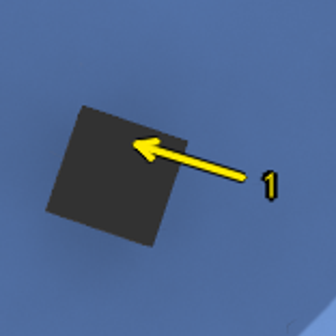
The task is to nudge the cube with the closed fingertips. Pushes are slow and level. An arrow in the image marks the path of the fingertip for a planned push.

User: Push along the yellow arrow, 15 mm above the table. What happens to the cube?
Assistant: It slides, and turns counterclockwise by about 50° (seen from above).
